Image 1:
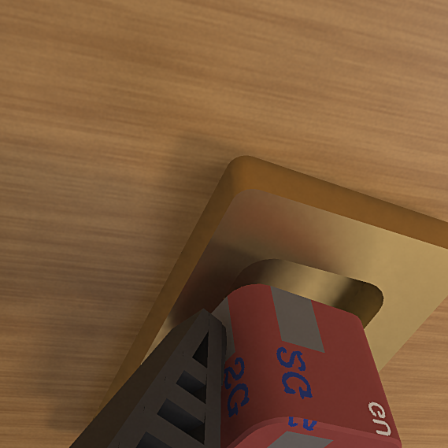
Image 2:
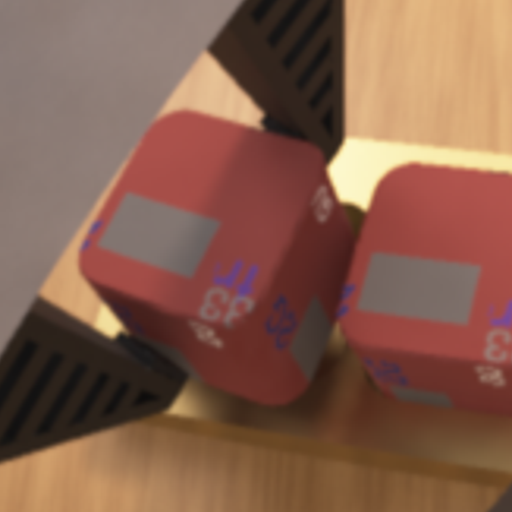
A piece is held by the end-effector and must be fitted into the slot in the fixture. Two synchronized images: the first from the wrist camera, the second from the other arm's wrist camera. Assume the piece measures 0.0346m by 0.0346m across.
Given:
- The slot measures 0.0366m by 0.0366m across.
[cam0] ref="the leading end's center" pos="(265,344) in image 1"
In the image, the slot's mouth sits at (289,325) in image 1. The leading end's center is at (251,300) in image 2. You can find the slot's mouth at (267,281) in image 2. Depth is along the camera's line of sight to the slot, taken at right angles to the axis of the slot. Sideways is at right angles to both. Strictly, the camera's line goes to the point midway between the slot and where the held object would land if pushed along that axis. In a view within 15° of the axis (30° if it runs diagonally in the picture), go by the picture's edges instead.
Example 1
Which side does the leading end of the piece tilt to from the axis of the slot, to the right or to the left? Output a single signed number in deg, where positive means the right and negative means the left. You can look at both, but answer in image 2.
-4

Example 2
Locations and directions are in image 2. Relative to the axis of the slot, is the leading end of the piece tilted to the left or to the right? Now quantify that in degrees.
4° left

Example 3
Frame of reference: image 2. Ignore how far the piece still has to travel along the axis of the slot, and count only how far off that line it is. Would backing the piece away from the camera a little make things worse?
No

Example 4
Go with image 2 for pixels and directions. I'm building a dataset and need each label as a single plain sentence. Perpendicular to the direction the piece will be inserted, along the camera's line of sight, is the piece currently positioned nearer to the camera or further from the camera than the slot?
It is positioned nearer to the camera.

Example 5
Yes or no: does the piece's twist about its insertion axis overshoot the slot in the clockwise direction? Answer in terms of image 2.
Yes

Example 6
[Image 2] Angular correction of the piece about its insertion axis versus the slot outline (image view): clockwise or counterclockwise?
counterclockwise

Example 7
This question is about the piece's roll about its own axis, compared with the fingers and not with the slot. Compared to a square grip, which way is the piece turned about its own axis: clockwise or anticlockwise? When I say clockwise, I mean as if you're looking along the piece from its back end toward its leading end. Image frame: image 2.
Anticlockwise
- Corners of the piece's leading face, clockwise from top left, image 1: (244,277), (368,319), (281,396), (161,369)
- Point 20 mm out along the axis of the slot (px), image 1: (305,399)
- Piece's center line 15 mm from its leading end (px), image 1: (276,404)
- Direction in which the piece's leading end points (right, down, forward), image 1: [-0.17, -0.67, 0.72]
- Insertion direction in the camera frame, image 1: [-0.15, -0.63, 0.76]
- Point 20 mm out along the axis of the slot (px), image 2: (229,228)
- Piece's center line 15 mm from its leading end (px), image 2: (226,258)
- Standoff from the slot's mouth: 6.2 mm
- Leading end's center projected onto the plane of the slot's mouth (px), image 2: (262,315)
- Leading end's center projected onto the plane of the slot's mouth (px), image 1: (261,322)
